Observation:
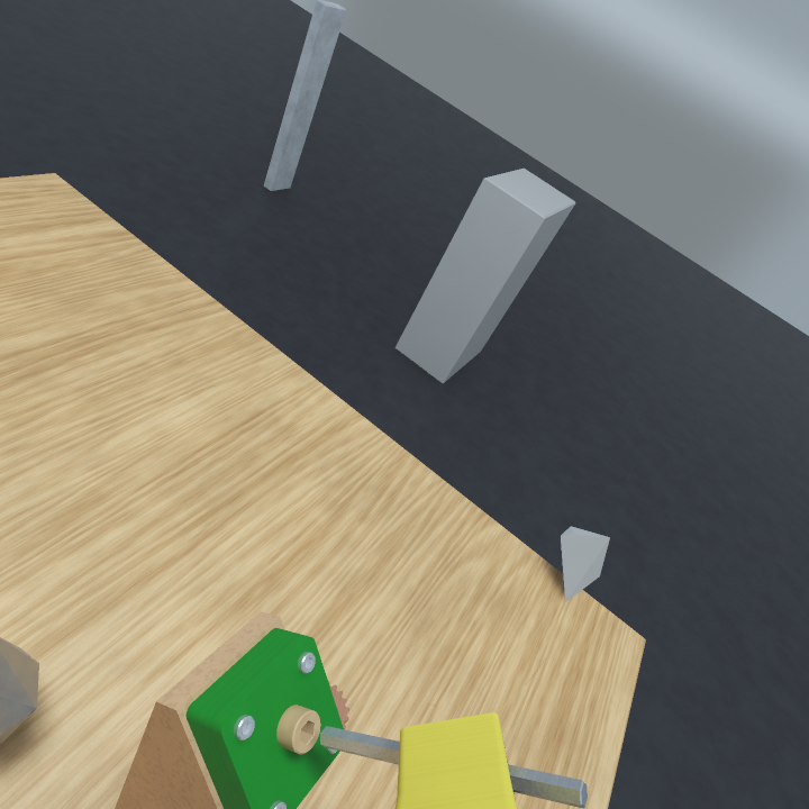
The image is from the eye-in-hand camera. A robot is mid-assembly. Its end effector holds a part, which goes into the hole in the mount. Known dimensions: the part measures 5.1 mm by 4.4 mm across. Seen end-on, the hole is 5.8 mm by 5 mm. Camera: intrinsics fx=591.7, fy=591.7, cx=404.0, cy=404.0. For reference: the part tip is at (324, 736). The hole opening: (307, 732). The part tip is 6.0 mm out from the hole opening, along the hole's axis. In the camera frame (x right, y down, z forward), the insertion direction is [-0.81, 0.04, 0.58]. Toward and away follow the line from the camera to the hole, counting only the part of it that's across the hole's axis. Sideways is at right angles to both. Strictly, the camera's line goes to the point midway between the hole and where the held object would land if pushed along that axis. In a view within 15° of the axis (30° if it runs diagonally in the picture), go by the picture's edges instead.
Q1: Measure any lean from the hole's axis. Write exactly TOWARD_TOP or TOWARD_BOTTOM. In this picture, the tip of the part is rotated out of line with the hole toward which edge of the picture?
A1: TOWARD_BOTTOM
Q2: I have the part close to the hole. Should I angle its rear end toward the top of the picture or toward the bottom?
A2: Bottom
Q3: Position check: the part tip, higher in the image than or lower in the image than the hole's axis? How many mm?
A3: 1 mm higher
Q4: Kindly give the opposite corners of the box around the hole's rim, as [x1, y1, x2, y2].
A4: [300, 721, 314, 743]
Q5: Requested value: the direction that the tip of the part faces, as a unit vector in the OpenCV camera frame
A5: [-0.85, 0.12, 0.52]
